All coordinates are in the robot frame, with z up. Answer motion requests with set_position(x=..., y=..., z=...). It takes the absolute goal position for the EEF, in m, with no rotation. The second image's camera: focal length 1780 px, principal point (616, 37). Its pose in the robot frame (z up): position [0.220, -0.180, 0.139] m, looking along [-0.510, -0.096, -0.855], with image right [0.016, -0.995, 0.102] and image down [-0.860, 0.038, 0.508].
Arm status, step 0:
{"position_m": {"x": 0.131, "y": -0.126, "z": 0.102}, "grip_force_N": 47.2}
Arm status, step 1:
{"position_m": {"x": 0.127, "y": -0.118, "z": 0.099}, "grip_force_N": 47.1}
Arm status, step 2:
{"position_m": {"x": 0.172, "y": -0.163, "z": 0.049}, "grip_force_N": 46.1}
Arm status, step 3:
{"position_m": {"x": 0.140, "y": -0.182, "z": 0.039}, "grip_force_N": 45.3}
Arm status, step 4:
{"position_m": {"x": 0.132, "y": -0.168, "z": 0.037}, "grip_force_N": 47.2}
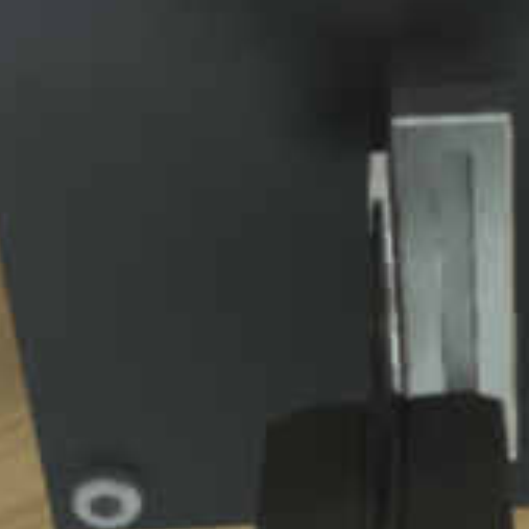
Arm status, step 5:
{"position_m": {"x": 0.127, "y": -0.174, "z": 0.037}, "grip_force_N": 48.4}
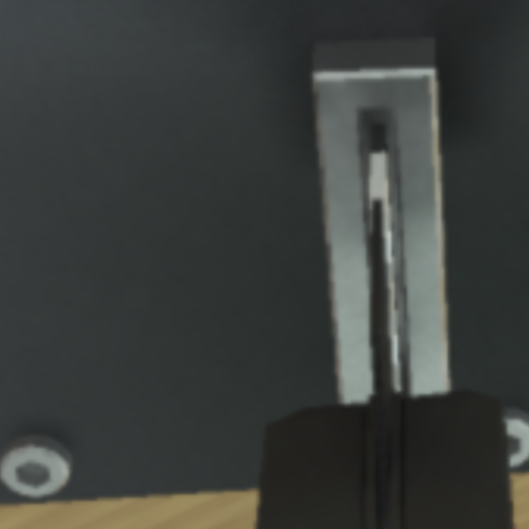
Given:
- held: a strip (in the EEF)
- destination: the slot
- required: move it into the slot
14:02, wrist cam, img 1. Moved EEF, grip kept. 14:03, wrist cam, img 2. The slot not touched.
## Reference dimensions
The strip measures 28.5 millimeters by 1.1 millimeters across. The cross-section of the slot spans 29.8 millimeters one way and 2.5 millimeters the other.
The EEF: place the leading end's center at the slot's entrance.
set_position(x=0.127, y=-0.174, z=0.037)
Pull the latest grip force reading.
48.4 N
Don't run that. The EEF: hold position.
set_position(x=0.127, y=-0.174, z=0.037)
